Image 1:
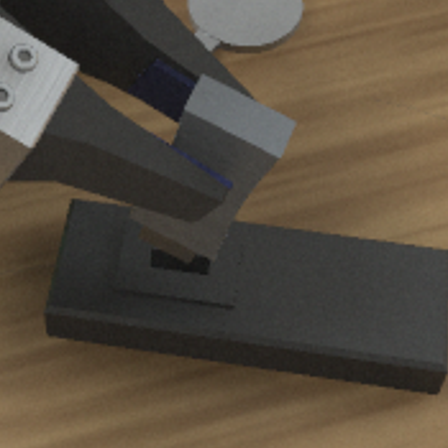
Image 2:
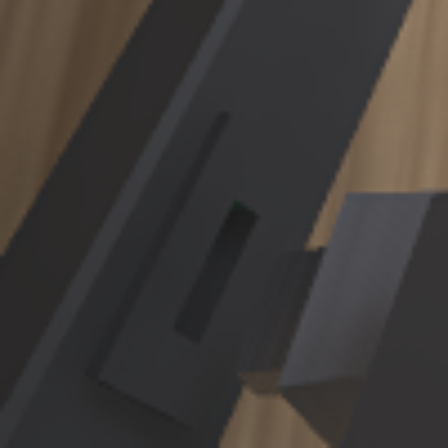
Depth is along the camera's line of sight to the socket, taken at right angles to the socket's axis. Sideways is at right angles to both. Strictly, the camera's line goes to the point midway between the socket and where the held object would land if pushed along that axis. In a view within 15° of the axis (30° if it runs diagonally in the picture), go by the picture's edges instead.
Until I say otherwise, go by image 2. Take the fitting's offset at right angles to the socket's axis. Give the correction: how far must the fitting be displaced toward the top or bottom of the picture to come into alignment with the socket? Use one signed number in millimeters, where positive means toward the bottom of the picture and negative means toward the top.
-2.8 mm
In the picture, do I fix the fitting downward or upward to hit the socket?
Fix it upward in the picture.
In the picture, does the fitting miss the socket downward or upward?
It misses downward in the picture.
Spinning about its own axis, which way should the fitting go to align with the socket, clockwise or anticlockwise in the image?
It should go anticlockwise.
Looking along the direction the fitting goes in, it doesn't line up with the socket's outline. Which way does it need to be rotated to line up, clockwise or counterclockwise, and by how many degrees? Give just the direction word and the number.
counterclockwise 13
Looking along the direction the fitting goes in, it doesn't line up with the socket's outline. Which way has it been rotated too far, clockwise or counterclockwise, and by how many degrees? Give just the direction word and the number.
clockwise 13
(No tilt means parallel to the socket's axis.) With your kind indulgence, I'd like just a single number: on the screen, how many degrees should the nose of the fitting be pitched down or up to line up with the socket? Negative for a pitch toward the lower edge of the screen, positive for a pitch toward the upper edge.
+17°
